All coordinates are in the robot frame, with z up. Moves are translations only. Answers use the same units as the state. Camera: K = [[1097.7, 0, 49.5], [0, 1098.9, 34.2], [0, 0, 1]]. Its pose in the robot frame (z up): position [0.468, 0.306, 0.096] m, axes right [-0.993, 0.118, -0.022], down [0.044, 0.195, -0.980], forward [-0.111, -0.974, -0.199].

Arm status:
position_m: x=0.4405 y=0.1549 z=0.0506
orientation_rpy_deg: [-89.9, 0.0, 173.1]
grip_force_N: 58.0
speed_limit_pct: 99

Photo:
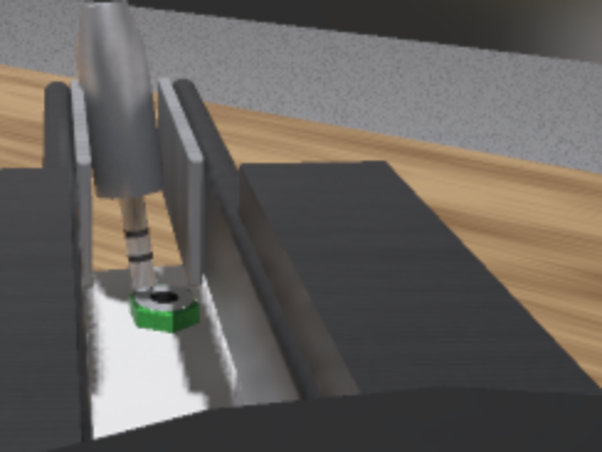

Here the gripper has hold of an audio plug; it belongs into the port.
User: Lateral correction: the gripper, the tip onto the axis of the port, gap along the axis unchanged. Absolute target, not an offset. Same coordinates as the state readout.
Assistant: x=0.4378 y=0.1552 z=0.0506
